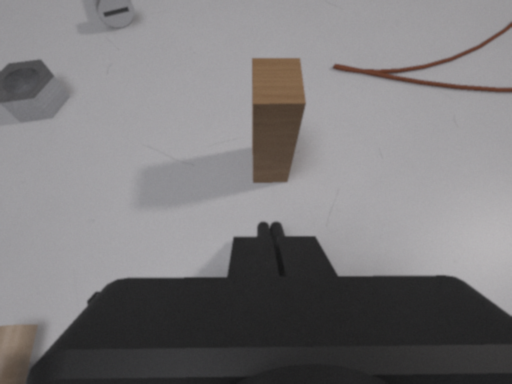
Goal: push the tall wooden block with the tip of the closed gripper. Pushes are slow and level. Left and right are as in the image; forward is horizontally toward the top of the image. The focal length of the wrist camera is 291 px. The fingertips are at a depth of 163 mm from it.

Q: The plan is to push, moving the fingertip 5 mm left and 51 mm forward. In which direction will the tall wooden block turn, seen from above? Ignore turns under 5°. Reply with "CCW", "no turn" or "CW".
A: CW

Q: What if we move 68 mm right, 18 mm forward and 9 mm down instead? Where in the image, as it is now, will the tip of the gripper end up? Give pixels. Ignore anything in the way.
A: (377, 214)

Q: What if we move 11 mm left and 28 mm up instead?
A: (249, 221)
